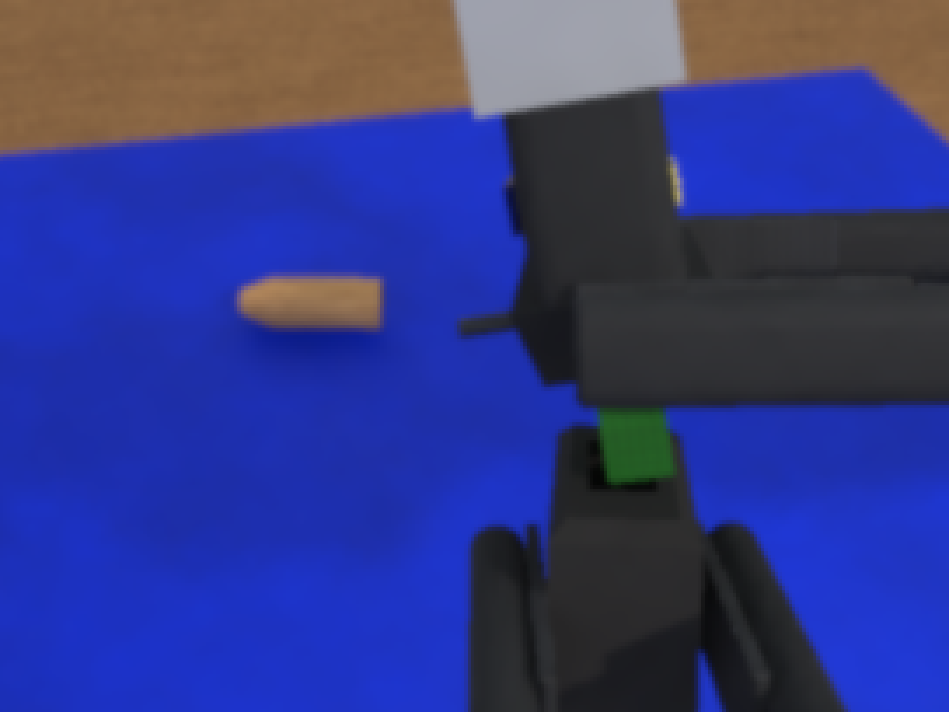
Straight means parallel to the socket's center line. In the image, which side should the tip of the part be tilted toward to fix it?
Left
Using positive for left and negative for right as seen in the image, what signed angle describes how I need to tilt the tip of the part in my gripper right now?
9°
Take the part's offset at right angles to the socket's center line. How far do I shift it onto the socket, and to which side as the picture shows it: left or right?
2.2 mm to the left
